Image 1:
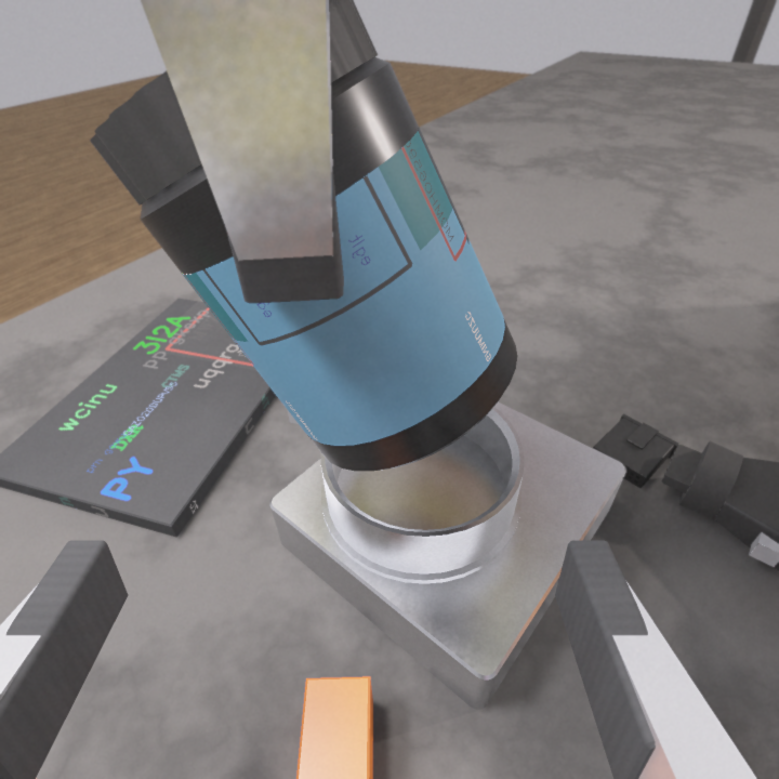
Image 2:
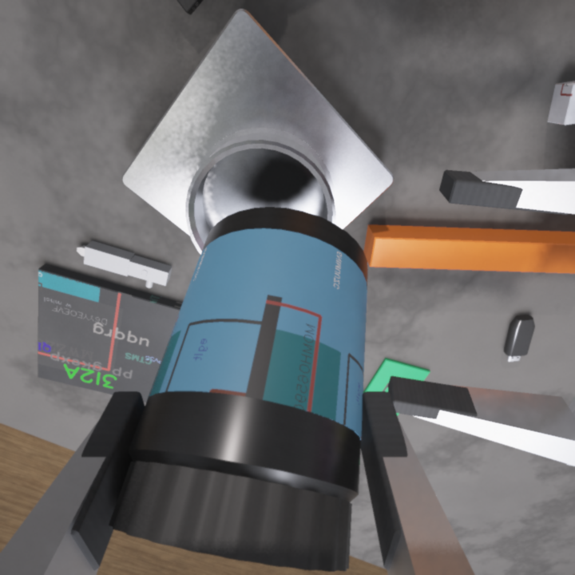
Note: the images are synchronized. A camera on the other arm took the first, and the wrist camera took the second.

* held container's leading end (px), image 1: (415, 393)
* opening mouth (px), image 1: (421, 448)
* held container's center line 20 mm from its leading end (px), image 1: (378, 332)
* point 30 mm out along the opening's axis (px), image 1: (423, 375)
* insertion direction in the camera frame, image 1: [0.02, 0.75, 0.66]
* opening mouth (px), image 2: (260, 220)
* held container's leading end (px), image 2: (286, 262)
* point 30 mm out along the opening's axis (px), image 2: (255, 249)
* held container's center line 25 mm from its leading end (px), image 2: (273, 325)
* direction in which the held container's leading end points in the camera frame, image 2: [0.15, -0.83, 0.54]
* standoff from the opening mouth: 33 mm
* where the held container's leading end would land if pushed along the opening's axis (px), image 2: (286, 227)
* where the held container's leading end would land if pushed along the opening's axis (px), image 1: (413, 475)
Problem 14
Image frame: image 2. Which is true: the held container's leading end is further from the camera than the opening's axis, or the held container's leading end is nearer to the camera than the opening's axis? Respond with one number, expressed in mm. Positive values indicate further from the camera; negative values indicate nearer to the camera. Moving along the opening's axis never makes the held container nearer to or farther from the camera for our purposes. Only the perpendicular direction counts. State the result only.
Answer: 2
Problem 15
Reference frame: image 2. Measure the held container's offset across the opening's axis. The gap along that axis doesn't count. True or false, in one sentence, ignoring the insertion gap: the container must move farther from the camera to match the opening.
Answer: False, it must not move farther from the camera.
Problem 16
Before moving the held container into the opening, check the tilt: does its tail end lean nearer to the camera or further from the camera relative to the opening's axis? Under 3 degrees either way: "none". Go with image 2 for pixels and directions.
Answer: further
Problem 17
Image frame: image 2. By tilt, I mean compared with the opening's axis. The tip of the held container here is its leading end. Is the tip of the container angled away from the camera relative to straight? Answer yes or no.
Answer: no
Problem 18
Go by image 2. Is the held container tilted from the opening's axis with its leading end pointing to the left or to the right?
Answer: right
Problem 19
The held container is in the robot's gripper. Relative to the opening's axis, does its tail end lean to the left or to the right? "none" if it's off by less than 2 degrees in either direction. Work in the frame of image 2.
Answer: left
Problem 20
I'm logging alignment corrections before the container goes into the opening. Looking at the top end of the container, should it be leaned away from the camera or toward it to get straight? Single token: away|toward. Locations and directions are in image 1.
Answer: toward
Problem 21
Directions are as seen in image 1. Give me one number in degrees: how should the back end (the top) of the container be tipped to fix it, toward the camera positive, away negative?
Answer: +7°
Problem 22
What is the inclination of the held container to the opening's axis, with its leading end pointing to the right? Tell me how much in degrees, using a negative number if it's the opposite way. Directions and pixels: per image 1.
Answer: 27
